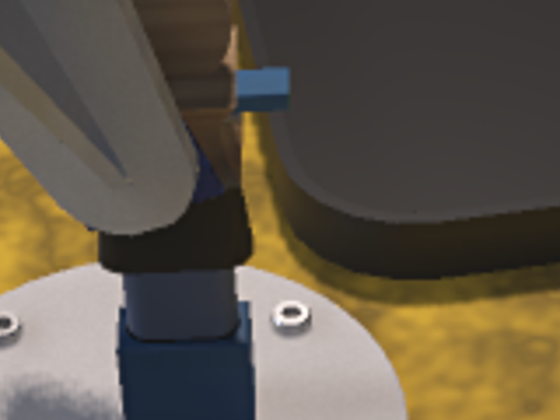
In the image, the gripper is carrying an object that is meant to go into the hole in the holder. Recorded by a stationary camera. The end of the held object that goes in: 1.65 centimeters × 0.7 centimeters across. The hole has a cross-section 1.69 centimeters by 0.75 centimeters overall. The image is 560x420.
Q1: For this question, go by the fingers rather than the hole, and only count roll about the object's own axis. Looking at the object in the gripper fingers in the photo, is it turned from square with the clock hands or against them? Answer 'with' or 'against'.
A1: against
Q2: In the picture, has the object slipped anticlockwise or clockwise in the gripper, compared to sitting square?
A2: anticlockwise
